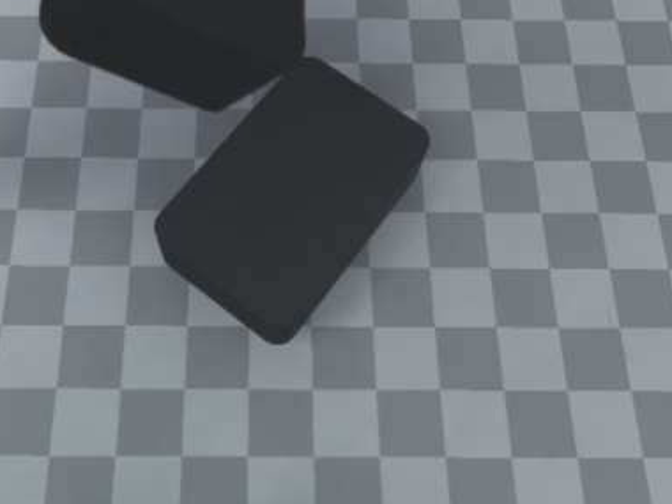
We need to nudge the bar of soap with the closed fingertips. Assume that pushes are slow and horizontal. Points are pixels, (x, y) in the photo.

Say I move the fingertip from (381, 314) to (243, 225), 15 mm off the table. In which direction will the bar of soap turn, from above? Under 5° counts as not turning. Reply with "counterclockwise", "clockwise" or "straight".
clockwise
